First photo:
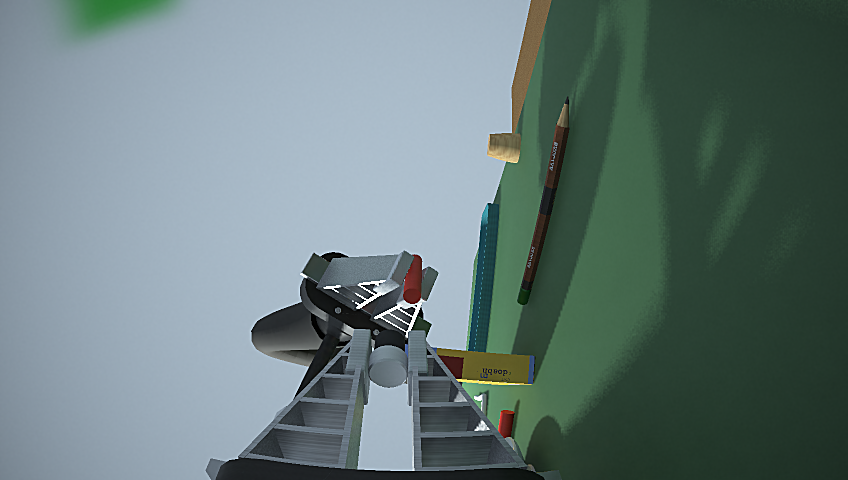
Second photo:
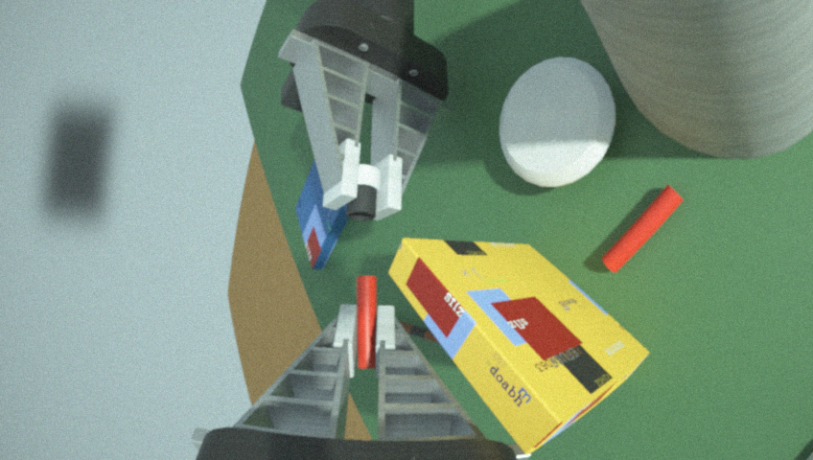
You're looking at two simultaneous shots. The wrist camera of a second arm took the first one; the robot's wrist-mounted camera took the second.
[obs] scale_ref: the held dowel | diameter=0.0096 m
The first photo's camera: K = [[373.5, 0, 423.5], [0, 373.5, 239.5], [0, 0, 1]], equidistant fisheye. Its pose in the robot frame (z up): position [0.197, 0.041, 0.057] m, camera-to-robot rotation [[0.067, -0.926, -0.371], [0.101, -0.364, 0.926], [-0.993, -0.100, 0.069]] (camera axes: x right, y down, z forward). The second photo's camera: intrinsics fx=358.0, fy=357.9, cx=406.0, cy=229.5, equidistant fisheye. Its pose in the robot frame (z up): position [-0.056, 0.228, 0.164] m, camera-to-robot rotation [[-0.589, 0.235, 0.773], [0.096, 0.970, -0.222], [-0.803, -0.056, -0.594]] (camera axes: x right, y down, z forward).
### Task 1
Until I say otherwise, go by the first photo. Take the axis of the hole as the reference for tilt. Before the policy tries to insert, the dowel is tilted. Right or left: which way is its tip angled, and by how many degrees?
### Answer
Left, 2 degrees
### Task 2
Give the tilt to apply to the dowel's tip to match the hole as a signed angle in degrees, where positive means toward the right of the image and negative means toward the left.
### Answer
+2°
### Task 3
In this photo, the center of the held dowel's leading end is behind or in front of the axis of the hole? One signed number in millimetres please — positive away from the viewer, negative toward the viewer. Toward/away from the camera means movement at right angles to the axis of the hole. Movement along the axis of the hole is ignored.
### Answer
-9.6
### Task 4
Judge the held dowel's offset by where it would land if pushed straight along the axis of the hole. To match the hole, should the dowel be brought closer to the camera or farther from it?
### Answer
Farther
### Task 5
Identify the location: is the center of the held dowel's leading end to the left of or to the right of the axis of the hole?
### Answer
Right
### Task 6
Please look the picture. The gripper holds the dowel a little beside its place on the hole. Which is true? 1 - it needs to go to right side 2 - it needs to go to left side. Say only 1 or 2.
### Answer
2
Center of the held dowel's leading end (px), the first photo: (412, 296)
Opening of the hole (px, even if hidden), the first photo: (390, 341)
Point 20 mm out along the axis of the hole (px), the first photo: (391, 318)
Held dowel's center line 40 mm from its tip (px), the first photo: (414, 264)
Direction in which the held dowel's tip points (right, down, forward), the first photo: [-0.01, 0.36, -0.93]
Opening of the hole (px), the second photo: (360, 216)
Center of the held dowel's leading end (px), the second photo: (366, 277)
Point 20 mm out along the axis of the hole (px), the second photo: (358, 257)
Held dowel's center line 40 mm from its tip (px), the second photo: (367, 358)
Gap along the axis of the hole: 26.8 mm
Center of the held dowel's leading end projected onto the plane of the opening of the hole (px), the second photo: (368, 225)
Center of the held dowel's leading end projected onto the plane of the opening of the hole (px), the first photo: (412, 325)
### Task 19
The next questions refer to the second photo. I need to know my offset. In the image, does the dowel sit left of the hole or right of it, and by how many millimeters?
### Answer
Right of it, 4.2 mm
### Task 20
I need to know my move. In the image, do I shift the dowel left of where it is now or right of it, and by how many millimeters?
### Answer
Left of it, 4.2 mm
